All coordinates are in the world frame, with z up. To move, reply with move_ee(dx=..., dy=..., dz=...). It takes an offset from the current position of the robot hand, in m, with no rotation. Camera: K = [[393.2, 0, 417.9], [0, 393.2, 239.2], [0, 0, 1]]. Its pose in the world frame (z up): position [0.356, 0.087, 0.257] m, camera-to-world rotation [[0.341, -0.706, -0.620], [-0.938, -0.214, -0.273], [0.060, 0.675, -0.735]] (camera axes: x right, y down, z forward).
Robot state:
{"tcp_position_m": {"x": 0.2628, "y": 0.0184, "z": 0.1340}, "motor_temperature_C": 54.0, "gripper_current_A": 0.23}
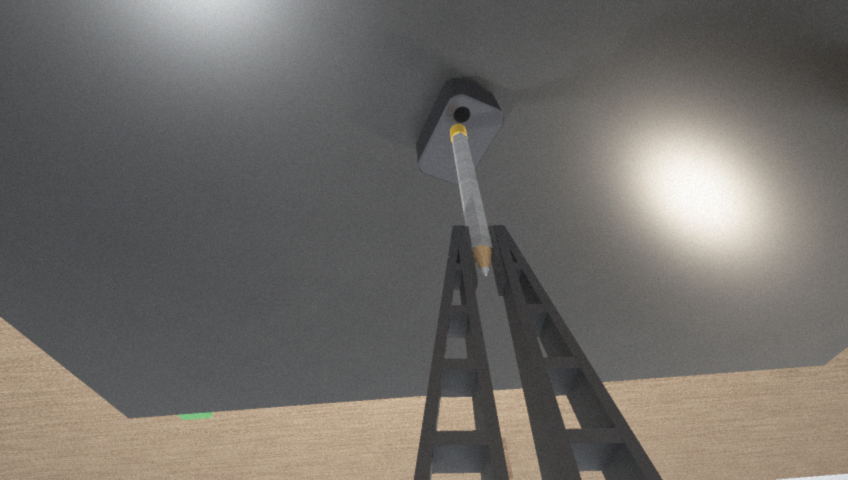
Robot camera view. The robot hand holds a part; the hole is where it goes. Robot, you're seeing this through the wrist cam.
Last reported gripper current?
0.23 A
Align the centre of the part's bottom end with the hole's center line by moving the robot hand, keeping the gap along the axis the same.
move_ee(dx=0.0064, dy=-0.0014, dz=0.0000)
